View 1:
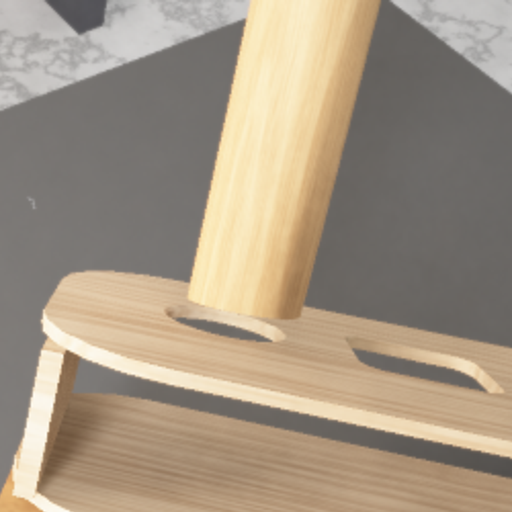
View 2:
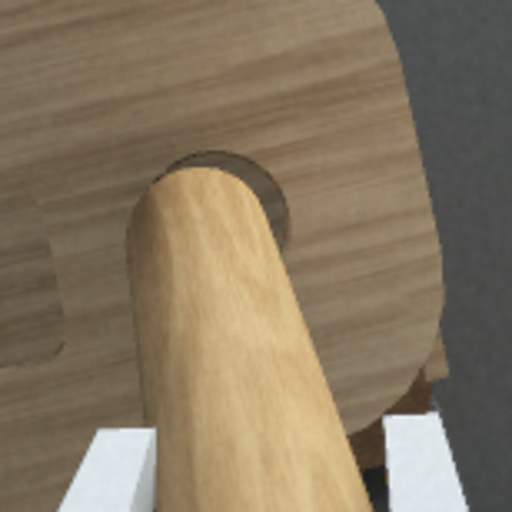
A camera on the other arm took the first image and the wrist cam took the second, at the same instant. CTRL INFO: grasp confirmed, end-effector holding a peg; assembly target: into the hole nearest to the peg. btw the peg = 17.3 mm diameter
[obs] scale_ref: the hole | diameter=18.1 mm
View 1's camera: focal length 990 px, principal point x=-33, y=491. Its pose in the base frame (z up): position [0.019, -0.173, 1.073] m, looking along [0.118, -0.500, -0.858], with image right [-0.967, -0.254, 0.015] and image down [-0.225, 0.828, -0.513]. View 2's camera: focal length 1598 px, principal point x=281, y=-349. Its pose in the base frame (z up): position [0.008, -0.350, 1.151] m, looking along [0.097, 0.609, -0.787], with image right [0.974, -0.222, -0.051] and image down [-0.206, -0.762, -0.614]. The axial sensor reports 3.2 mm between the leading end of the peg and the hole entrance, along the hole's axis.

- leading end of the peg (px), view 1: x=243, y=306
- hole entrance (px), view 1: x=224, y=322
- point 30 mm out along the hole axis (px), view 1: x=279, y=122
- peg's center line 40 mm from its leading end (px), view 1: x=308, y=25
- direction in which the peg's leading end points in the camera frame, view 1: [-0.14, 0.93, 0.35]
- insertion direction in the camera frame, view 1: [-0.16, 0.90, 0.41]
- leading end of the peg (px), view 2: x=197, y=239
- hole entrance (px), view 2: x=213, y=230
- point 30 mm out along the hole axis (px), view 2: x=226, y=318
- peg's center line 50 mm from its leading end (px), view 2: x=243, y=440
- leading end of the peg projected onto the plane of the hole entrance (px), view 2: x=196, y=231
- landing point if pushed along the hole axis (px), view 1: x=237, y=326
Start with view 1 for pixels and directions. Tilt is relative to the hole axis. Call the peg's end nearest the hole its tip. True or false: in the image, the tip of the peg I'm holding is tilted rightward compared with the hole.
True
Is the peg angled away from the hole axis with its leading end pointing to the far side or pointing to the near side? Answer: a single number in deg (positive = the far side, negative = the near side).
-3
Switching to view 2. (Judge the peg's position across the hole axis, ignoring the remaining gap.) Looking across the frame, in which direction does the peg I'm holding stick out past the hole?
To the left.
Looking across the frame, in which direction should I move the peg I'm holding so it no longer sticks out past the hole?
To the right.
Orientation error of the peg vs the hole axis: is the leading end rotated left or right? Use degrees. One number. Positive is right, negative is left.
-2
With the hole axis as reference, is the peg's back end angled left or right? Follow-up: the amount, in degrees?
right, 2 degrees
